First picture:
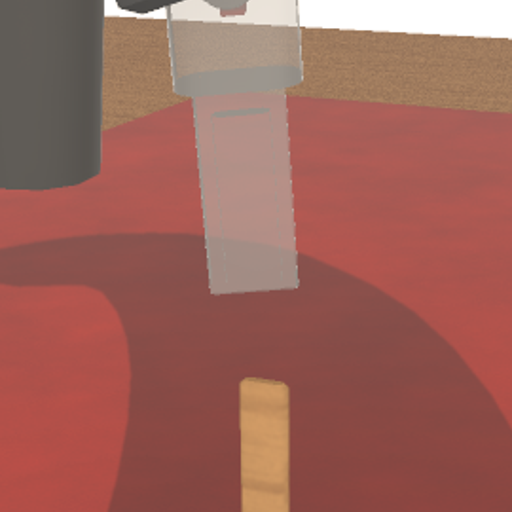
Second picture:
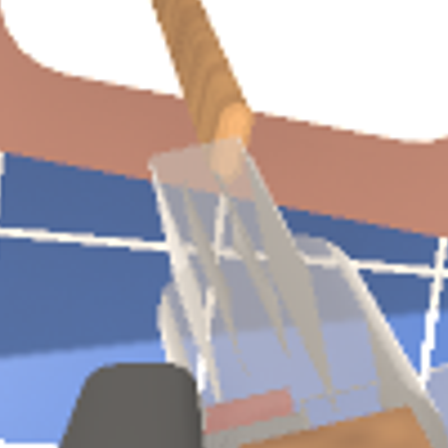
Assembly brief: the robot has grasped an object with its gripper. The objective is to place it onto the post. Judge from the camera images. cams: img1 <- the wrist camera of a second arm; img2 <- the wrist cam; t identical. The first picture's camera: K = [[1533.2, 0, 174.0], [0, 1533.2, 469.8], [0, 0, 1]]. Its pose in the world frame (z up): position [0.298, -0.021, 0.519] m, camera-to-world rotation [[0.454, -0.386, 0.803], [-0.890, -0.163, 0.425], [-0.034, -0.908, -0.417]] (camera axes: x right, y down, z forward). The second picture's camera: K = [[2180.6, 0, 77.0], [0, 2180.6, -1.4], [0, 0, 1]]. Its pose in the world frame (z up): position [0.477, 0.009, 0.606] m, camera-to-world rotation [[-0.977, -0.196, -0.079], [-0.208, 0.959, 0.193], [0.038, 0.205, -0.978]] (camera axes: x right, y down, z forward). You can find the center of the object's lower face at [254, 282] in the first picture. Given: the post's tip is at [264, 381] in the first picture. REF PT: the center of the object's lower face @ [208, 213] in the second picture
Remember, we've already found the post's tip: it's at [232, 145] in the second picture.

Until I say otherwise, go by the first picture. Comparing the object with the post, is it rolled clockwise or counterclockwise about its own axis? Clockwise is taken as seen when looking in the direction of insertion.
counterclockwise
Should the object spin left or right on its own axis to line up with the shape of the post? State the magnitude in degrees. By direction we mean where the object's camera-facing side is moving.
24 deg left
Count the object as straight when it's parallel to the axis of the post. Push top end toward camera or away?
away
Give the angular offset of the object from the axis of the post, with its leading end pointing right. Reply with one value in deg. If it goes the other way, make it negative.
+4
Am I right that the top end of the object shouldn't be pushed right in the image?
No
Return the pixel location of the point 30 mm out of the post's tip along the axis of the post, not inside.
[261, 124]
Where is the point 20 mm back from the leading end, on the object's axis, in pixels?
[240, 112]
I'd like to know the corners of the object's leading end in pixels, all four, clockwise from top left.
[211, 276], [297, 270], [298, 289], [210, 296]
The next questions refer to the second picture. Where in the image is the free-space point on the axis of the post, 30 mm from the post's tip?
[286, 282]
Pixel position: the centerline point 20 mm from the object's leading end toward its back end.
[259, 331]
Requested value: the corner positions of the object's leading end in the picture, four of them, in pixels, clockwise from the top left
[147, 155], [240, 133], [267, 270], [176, 291]
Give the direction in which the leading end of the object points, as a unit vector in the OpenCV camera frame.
[-0.09, -0.26, 0.96]
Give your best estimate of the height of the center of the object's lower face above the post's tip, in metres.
0.0110
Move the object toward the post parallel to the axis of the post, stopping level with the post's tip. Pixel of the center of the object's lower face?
[193, 167]
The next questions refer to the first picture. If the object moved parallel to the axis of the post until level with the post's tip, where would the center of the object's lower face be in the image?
[255, 371]
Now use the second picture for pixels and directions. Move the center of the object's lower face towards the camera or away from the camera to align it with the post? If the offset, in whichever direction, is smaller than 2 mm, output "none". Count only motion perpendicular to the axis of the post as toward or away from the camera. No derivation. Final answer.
none
